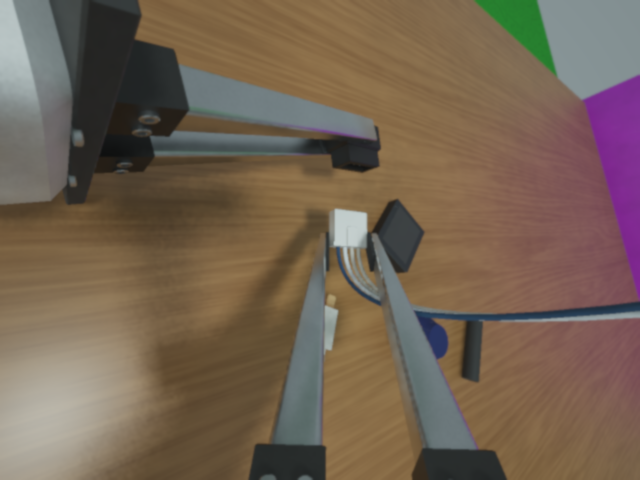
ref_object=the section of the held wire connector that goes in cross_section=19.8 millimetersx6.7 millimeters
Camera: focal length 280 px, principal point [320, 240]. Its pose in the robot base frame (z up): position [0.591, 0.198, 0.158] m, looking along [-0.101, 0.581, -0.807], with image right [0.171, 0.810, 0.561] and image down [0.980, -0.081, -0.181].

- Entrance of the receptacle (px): [356, 167]
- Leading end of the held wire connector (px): [348, 212]
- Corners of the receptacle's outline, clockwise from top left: [339, 167], [349, 163], [373, 167], [363, 171]
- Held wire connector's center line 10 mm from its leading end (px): [348, 229]
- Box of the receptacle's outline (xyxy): [339, 163, 373, 171]
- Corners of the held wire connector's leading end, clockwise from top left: [329, 211], [334, 208], [366, 212], [360, 215]
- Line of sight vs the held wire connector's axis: 75 degrees
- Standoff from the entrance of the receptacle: 2.3 cm
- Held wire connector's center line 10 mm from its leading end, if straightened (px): [350, 229]
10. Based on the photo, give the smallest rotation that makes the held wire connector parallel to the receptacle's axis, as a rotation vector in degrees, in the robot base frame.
[1, 1, 11]
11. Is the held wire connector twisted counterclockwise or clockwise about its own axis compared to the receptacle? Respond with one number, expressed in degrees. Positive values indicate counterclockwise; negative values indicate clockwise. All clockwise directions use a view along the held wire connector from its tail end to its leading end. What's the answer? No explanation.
19
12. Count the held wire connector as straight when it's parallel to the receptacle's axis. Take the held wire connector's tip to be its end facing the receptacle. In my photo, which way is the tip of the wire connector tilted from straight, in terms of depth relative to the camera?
Away from the camera
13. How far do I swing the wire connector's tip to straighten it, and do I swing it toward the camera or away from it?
8°, toward the camera
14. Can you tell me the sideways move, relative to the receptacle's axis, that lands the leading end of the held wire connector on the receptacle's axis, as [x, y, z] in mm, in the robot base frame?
[0.5, 4.3, 7.2]
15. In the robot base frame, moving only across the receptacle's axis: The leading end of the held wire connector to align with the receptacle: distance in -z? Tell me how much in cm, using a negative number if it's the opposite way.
-0.7
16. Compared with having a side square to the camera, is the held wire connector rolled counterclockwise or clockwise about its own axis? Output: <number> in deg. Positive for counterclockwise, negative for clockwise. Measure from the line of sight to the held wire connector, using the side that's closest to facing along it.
-29
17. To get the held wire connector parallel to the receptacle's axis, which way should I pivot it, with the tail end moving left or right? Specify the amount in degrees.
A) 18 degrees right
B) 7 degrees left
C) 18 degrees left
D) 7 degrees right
D
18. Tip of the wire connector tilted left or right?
Right
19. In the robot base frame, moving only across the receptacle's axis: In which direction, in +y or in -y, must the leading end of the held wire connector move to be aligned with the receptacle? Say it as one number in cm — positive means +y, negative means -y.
0.4
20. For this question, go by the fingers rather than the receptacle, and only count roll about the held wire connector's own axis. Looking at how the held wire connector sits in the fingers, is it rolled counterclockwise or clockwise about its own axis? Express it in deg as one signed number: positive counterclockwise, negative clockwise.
-25
